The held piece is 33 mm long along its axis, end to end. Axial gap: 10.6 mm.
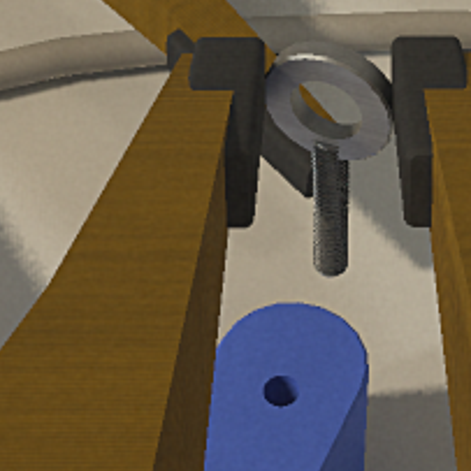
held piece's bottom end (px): (330, 264)
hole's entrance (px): (281, 390)
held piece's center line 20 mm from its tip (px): (330, 143)
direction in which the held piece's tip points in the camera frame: [-0.02, 0.72, 0.70]
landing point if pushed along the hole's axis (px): (330, 318)
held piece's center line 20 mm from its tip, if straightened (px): (332, 149)
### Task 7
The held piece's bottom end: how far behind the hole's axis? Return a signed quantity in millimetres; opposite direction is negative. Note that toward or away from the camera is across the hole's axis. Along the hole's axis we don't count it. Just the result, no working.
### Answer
10.0
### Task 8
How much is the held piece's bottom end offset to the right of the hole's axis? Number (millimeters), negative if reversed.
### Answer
5.8
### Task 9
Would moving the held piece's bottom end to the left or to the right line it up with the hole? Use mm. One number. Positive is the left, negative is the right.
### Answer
5.8
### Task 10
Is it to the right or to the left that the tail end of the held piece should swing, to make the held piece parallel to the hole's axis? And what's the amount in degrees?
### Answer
right, 1 deg
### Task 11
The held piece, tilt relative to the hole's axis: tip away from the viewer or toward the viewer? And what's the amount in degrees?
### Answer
toward, 2 deg
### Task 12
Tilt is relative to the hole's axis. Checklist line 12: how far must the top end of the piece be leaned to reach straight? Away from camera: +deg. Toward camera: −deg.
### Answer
-2°
